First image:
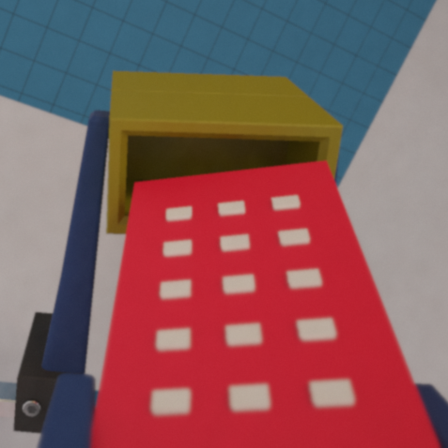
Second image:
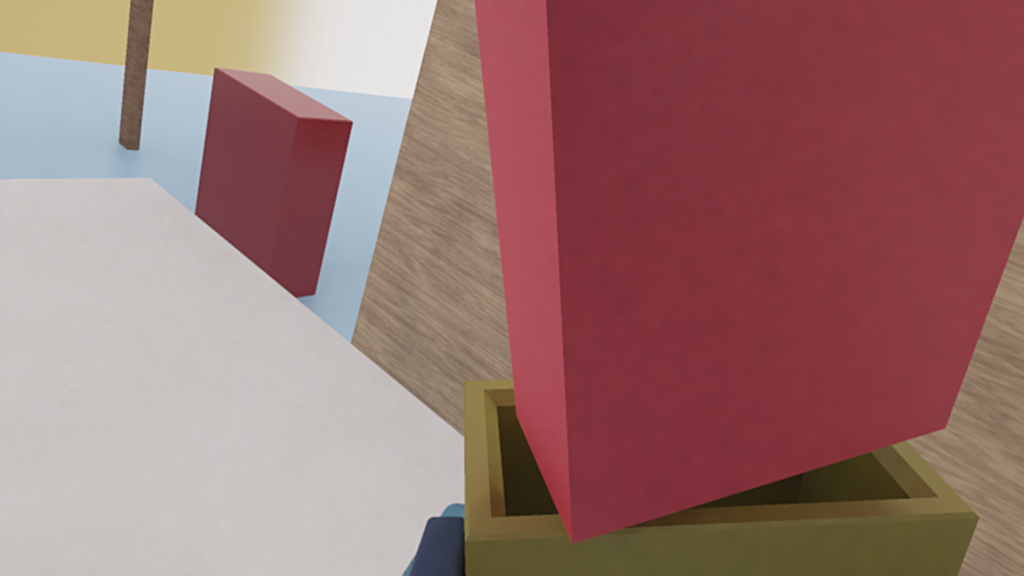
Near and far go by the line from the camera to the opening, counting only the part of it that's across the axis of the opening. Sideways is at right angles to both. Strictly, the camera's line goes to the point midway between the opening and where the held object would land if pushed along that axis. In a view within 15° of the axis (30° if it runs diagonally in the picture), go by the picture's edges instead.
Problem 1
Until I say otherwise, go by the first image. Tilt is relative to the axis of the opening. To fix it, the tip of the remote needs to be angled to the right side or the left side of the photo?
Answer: It needs to be angled to the left side.

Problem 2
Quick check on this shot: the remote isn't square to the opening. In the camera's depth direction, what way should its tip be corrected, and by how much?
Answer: Away from the camera, 5°

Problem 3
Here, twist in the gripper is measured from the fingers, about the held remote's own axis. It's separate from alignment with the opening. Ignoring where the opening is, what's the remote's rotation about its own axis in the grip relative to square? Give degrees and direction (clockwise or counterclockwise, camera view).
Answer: 12° counterclockwise

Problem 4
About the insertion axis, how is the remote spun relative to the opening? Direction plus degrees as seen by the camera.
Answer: CCW 12°

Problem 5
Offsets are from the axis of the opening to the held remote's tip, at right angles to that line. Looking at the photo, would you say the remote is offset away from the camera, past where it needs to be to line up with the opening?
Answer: Yes

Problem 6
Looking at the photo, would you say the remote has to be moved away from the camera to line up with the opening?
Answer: No
